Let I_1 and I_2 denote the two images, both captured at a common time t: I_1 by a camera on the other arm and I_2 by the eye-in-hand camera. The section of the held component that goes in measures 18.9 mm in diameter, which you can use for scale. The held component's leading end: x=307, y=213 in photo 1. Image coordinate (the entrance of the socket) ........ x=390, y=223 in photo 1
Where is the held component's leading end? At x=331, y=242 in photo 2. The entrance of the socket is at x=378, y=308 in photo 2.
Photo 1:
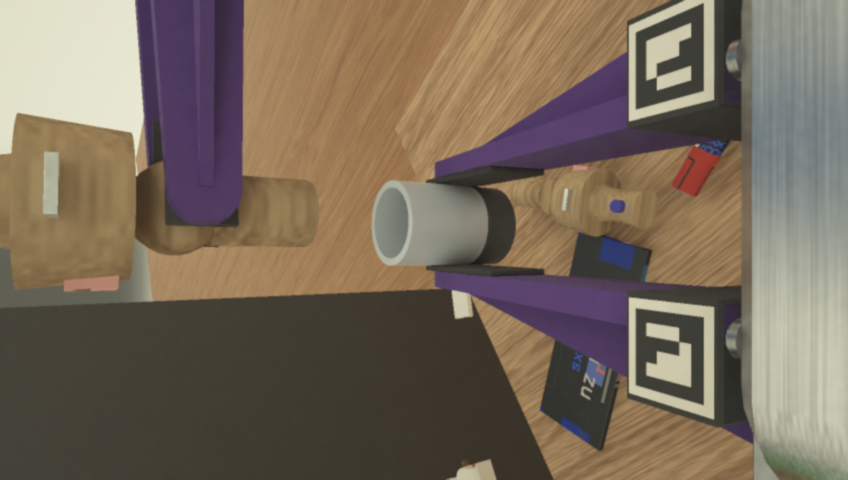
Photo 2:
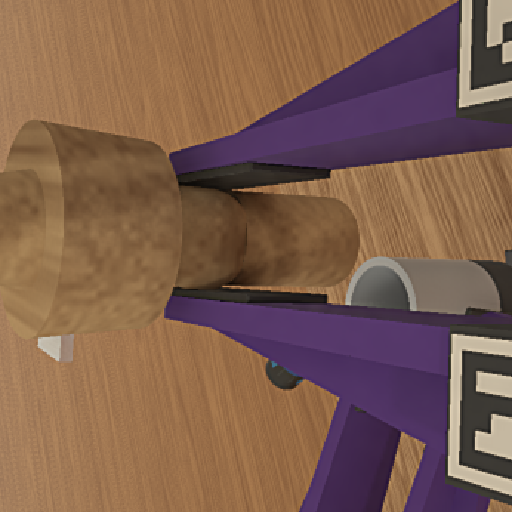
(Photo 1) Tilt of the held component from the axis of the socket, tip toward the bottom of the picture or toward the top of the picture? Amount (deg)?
0 degrees
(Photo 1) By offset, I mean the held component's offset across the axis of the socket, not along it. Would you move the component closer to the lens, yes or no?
Yes
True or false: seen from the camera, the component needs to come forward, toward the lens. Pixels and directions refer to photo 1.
True
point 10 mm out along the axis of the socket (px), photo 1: x=357, y=221
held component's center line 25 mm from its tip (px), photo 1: x=215, y=209
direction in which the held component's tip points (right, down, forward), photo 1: [0.85, 0.01, 0.52]
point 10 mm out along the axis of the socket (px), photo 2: x=343, y=308
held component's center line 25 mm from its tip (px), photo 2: x=229, y=238
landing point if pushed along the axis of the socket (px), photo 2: x=399, y=245
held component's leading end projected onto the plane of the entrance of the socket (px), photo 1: x=366, y=216
